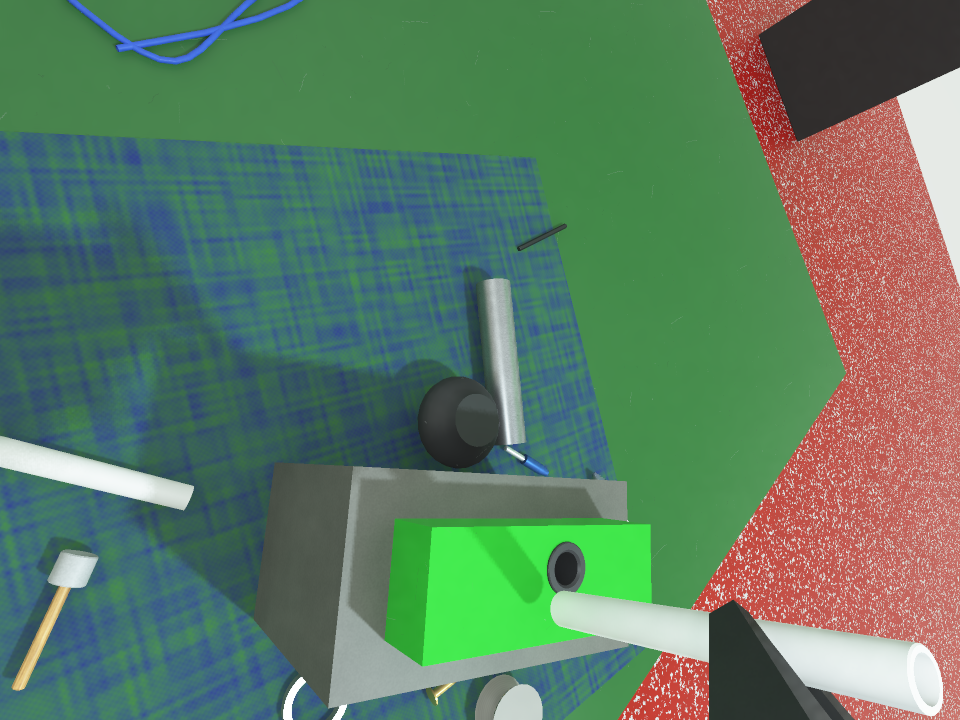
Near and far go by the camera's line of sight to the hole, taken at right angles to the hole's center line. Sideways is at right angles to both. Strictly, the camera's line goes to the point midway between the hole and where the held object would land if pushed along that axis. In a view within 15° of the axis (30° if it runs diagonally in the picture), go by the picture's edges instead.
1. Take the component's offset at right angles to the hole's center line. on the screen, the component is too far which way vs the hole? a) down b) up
a
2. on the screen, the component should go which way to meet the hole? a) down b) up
b
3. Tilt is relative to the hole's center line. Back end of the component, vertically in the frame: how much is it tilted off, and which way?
5°, up
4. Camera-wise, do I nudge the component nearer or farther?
farther
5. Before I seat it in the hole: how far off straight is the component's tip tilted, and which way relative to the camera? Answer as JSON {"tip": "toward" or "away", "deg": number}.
{"tip": "away", "deg": 7}
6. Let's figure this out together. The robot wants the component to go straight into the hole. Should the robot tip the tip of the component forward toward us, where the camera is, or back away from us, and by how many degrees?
Forward toward us, 7 degrees.
